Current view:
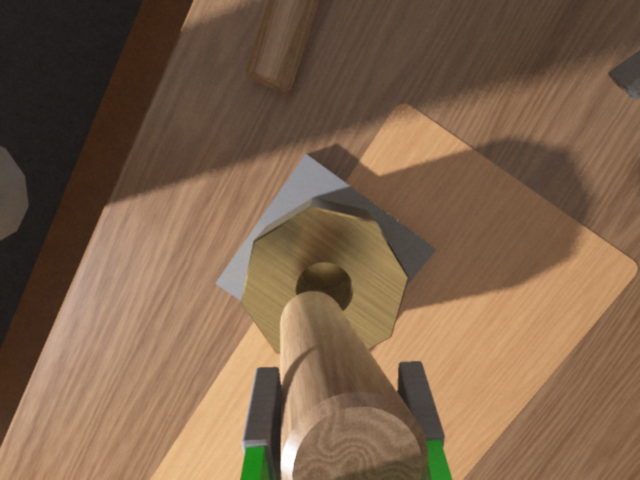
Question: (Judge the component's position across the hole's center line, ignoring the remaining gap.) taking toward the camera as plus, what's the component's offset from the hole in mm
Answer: -3 mm
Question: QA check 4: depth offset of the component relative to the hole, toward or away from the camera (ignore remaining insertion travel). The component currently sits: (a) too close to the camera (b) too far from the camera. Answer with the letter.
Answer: b
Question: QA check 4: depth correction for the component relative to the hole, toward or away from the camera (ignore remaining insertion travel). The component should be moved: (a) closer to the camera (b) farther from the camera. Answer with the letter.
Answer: a
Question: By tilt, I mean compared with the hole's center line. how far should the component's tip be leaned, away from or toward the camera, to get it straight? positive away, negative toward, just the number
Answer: -9°
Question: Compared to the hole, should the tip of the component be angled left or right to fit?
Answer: Right.
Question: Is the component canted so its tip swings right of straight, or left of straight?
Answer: Left
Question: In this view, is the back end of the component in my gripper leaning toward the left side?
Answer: No
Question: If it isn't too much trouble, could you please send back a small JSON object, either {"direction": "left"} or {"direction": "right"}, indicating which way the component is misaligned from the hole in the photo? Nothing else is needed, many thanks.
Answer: {"direction": "left"}
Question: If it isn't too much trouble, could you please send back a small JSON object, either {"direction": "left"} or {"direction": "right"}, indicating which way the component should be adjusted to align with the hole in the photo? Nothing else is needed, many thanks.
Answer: {"direction": "right"}
